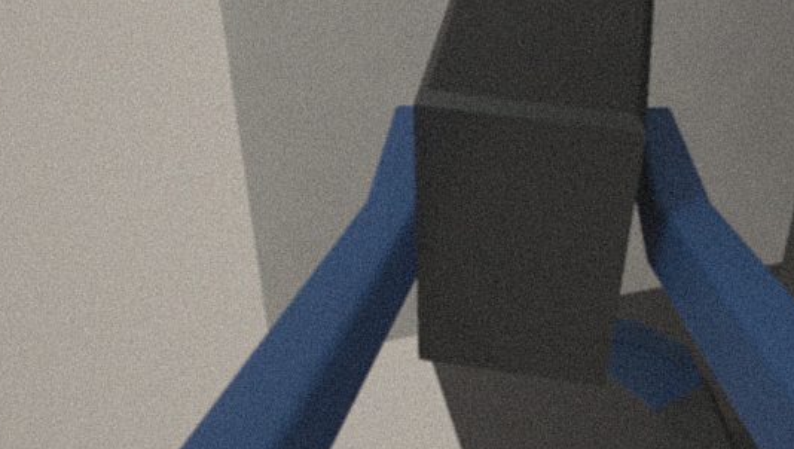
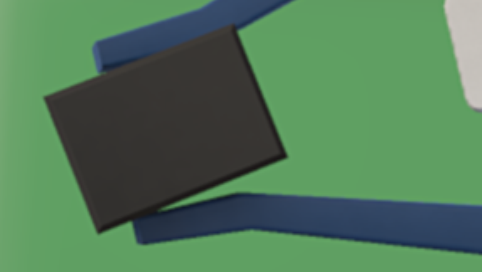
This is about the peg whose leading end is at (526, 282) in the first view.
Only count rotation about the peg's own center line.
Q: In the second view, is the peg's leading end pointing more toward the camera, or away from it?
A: Toward

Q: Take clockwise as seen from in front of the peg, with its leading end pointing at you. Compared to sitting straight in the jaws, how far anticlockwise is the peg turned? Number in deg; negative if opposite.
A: 9
